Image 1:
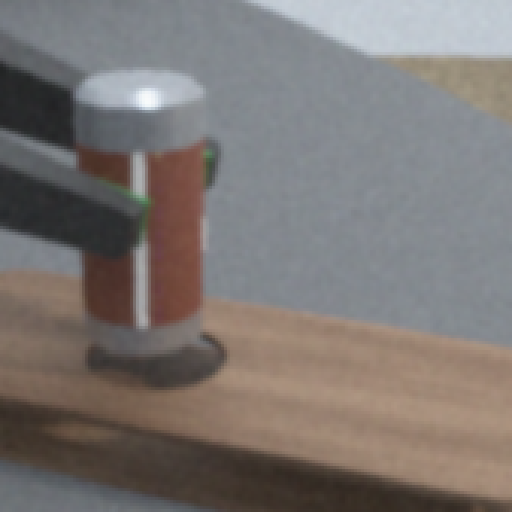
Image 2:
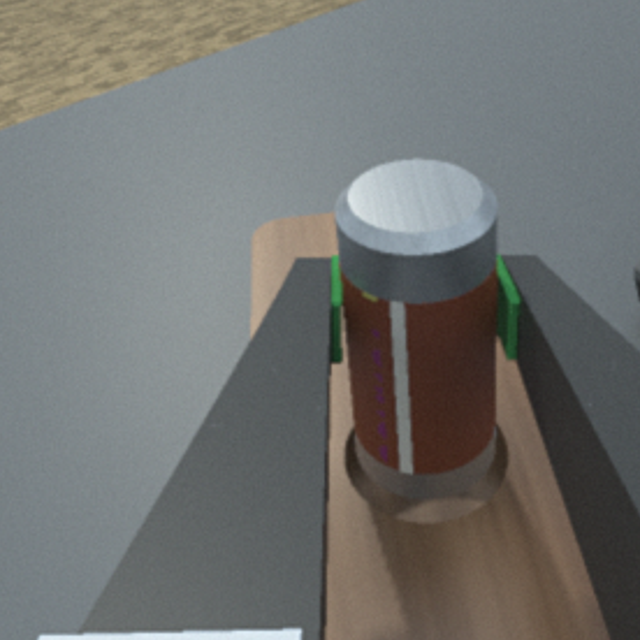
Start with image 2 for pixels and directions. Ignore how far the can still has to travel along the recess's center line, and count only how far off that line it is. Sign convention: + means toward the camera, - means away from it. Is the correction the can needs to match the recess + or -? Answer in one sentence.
The correction is -.
